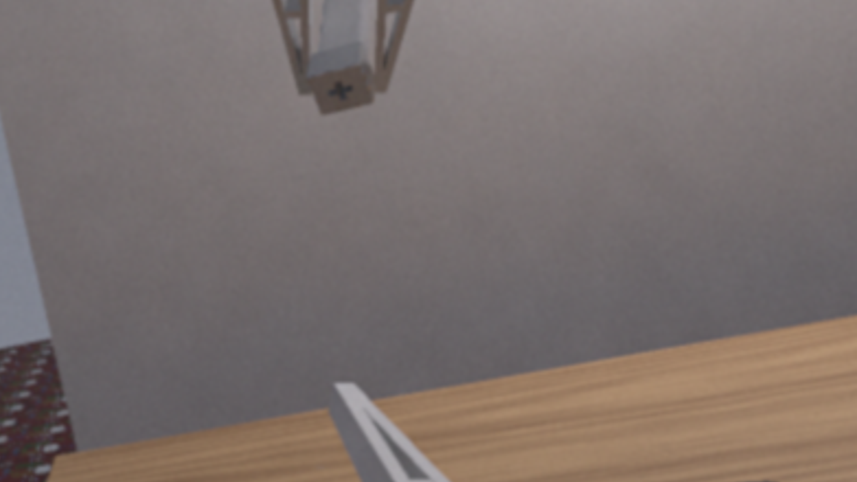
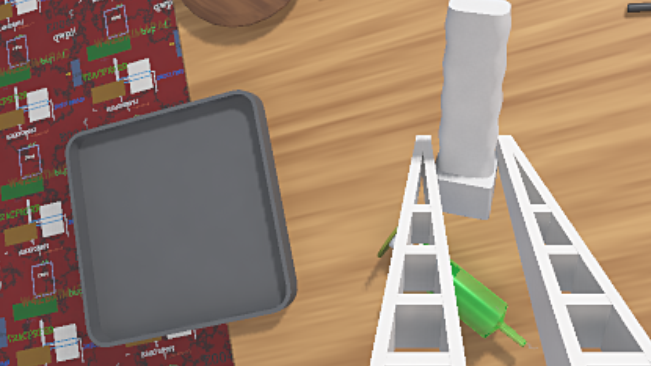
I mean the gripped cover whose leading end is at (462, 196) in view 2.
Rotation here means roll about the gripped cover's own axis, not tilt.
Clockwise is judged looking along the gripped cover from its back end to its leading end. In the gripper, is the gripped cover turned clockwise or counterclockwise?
clockwise
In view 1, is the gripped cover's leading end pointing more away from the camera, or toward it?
toward
